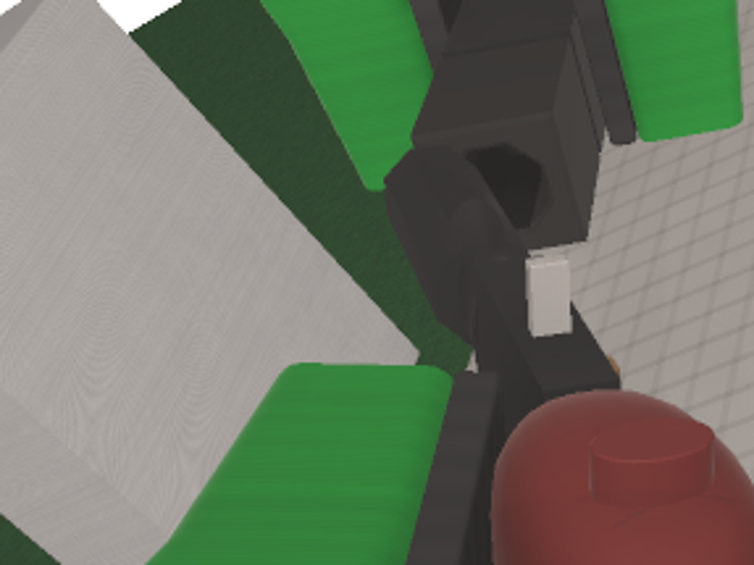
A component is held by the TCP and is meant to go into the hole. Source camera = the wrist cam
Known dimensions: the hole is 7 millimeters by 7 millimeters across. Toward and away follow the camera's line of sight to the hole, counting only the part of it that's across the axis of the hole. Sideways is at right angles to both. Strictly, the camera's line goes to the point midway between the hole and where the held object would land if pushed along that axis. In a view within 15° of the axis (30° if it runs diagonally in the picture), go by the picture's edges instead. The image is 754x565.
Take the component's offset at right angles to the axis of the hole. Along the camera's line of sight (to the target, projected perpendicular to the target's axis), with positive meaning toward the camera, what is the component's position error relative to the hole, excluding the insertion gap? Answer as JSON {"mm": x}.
{"mm": 1}

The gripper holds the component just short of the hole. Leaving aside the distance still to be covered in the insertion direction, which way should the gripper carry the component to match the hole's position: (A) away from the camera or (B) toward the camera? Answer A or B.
A

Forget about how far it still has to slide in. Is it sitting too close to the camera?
Yes

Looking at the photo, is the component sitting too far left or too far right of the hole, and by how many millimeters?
Too far left, 5 mm

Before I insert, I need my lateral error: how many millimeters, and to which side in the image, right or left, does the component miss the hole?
5 mm, left

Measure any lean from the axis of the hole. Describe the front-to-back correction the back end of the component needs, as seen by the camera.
Leaning away from the camera

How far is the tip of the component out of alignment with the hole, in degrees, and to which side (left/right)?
18 degrees, left
